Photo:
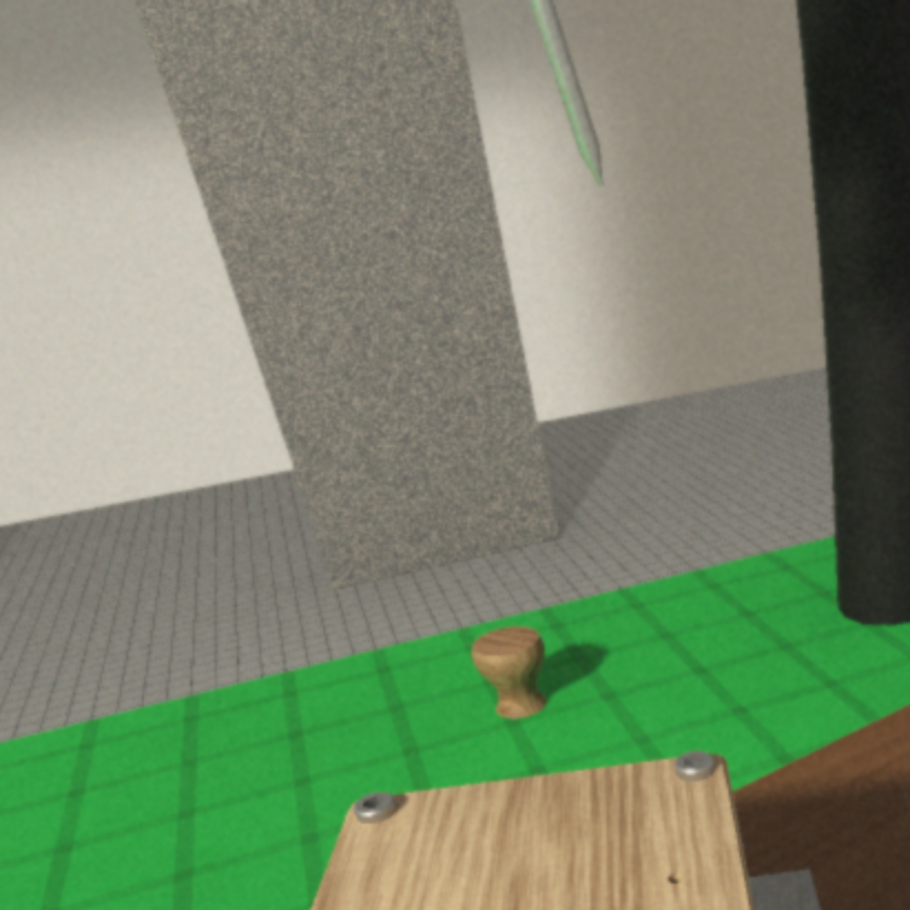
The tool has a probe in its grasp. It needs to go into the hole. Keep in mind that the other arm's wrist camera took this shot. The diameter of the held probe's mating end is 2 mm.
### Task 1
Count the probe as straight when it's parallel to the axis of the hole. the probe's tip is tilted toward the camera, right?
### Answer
yes

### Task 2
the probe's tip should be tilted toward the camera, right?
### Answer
no

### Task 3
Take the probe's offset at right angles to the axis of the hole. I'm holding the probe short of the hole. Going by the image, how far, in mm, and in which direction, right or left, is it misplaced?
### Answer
3.2 mm, right

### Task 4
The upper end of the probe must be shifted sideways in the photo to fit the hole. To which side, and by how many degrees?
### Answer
Right, 12°

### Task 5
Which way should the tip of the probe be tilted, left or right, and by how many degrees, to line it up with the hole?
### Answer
Left, 12 degrees

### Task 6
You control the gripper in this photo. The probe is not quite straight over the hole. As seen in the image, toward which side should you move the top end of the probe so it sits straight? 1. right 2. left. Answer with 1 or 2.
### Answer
1
